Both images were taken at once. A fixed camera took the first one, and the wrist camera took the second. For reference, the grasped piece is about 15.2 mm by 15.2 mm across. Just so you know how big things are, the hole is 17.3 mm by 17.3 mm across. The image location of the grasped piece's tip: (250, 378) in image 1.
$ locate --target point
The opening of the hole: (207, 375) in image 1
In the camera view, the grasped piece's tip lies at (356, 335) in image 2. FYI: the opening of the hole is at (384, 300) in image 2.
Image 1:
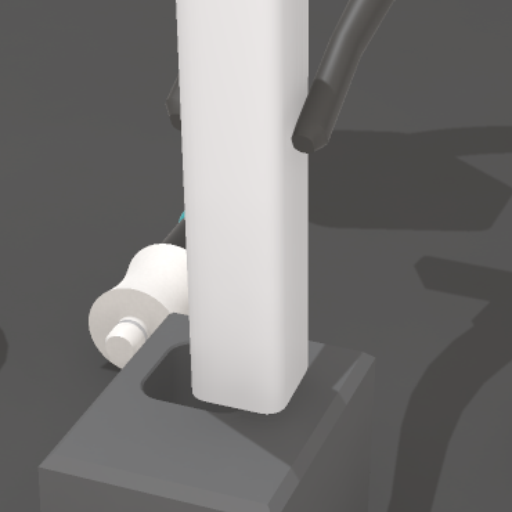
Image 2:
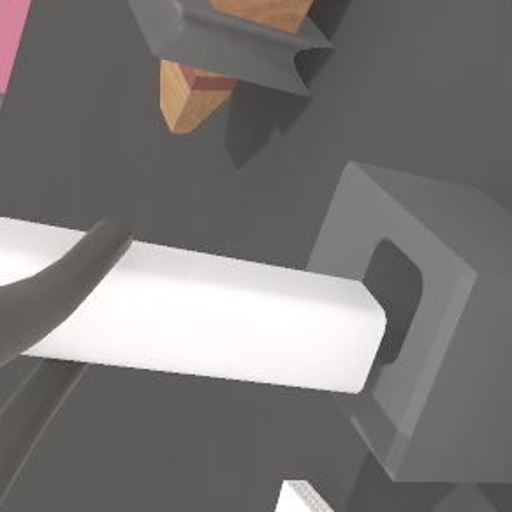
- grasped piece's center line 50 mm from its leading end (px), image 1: (244, 92)
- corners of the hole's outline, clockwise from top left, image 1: (179, 337), (278, 359), (238, 416), (133, 393)
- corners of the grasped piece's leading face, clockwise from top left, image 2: (355, 275), (389, 317), (357, 400), (326, 352)
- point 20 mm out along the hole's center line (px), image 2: (280, 286)
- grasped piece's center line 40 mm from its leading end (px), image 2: (125, 301)
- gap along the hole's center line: 1.9 mm
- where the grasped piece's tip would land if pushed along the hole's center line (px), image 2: (366, 336)
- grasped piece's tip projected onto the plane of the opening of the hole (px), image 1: (250, 388)
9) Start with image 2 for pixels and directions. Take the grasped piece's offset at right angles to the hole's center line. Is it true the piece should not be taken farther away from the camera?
Yes
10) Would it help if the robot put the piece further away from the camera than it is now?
No
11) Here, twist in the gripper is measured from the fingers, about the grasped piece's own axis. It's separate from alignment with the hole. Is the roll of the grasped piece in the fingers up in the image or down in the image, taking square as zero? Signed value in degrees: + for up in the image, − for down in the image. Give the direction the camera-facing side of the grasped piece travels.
1
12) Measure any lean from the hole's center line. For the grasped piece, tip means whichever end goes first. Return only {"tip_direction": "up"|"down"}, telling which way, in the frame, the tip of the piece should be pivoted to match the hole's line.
{"tip_direction": "up"}
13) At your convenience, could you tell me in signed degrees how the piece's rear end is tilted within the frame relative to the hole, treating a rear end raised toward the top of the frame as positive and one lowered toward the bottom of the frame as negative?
+2°
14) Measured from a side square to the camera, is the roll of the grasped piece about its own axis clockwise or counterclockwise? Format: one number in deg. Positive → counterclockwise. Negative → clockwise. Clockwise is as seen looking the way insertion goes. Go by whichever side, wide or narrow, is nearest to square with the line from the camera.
-25
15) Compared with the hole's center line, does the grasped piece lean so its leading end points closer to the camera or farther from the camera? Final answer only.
closer
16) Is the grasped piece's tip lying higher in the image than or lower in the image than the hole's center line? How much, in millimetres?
lower, 6.4 mm
